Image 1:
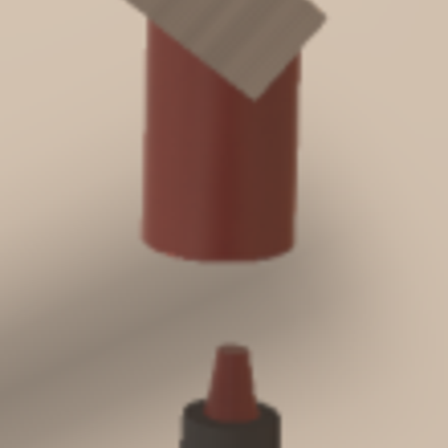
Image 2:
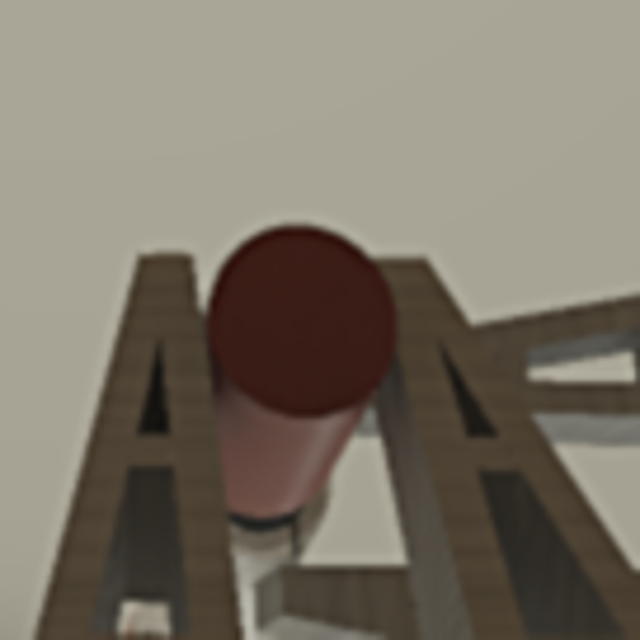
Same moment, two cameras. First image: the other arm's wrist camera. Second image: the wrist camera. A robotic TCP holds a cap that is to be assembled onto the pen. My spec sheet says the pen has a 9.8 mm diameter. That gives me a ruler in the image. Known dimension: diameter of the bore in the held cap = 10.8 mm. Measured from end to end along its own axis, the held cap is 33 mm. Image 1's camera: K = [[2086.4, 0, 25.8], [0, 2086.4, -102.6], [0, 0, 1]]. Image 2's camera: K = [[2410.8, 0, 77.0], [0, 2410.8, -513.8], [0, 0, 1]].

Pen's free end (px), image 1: (233, 349)
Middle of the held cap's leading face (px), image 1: (217, 243)
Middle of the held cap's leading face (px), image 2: (257, 429)
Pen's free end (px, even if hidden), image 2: (275, 437)
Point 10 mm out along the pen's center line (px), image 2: (287, 409)
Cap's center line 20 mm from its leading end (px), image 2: (283, 365)
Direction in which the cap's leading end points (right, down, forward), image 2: [-0.04, 0.57, 0.82]
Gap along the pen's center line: 9.1 mm
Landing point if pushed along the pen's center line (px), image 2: (247, 454)
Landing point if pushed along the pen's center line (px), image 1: (215, 340)
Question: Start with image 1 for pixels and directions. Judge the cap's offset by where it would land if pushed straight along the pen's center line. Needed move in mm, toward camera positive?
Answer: 2.3 mm
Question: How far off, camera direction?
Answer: 2.3 mm too far from the camera.
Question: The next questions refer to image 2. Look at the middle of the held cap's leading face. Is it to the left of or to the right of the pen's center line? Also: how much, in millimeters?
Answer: Left, 2.5 mm
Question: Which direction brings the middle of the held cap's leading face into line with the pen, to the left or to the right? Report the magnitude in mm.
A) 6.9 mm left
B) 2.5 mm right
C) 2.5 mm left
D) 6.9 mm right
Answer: B
